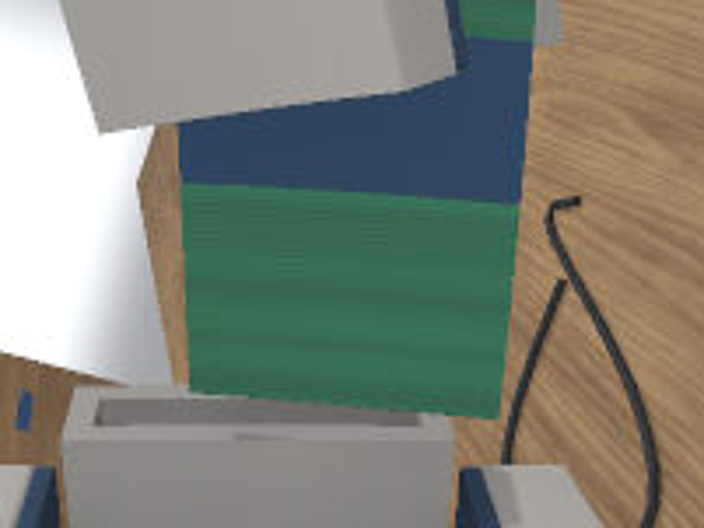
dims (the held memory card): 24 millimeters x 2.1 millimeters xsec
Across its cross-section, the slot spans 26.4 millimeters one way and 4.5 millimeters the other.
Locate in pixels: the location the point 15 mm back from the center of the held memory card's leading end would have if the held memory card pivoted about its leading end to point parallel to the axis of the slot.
(351, 218)
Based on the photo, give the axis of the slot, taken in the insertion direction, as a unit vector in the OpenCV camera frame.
[-0.01, 0.80, 0.60]
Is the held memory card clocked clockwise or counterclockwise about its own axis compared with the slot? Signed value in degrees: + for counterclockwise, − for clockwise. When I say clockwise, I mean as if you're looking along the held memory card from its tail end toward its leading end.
-11
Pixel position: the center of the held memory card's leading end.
(344, 400)
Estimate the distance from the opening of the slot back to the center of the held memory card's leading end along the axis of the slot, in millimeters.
3
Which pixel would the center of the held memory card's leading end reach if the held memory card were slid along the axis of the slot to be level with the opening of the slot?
(342, 432)
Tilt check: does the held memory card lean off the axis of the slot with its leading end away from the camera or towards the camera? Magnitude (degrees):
1° away
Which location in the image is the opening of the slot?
(258, 411)
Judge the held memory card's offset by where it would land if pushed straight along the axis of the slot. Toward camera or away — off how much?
3 mm toward the camera.
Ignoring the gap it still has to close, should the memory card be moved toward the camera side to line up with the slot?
No
